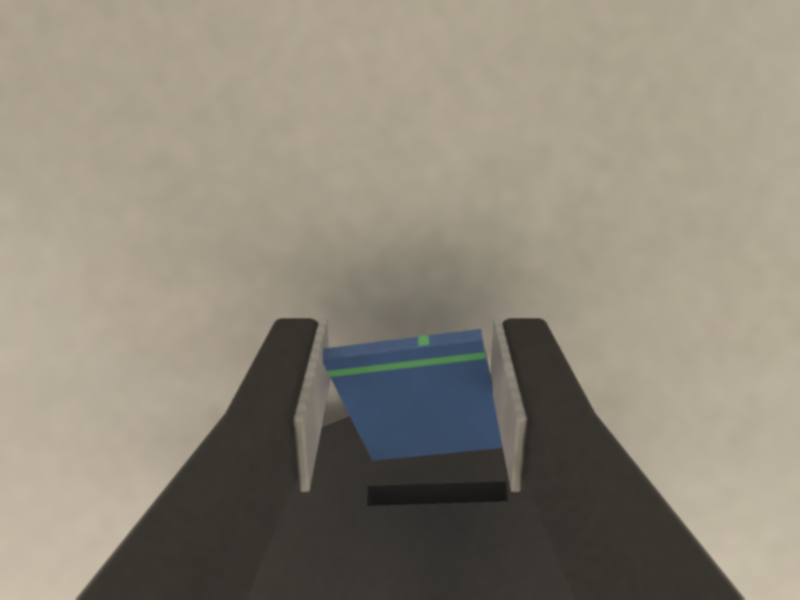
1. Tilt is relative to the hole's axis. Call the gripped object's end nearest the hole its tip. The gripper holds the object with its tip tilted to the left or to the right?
The tip is tilted to the right.
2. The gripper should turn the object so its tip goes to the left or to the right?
So the tip goes to the left.
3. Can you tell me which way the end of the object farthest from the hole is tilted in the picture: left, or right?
Left
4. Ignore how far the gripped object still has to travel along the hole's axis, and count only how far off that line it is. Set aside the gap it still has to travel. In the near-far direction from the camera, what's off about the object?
It's too far from the camera.
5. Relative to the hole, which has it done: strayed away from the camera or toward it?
away
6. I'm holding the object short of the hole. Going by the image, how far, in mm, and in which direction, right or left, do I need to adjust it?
0.9 mm, left
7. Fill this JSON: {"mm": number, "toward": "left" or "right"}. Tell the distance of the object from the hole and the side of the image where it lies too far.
{"mm": 0.9, "toward": "right"}
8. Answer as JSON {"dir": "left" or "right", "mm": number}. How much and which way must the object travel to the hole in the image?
{"dir": "left", "mm": 0.9}
